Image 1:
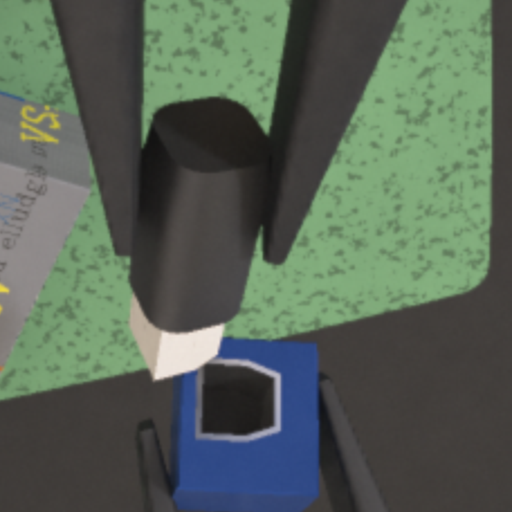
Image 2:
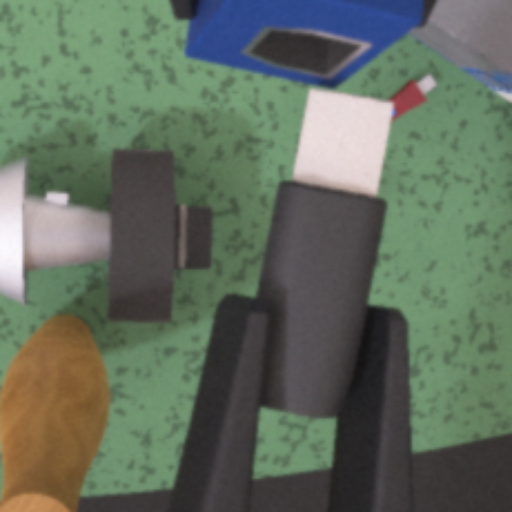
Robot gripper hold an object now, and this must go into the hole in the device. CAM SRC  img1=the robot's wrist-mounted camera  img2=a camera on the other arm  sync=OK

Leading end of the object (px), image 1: [174, 344]
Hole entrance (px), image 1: [238, 400]
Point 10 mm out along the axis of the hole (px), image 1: [248, 381]
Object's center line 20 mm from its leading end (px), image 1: [188, 267]
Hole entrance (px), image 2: [302, 51]
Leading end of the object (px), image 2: [351, 98]
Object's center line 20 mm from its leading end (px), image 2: [326, 227]
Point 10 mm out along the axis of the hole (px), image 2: [296, 118]
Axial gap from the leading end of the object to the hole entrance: 1.9 mm
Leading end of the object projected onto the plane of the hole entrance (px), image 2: [352, 86]
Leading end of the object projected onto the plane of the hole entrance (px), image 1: [173, 348]
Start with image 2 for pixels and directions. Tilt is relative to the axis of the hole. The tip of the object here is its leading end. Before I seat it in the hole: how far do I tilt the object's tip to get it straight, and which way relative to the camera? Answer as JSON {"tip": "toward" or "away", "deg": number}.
{"tip": "away", "deg": 15}
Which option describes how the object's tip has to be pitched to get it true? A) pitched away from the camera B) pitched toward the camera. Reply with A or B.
A
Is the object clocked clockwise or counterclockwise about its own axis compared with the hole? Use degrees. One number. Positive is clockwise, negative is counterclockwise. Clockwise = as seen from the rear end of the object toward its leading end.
-23
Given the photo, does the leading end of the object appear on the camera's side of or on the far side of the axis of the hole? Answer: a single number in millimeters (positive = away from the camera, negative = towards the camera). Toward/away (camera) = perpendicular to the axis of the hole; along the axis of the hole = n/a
12.5
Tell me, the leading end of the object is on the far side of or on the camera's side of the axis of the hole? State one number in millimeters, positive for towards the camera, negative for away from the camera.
-12.5
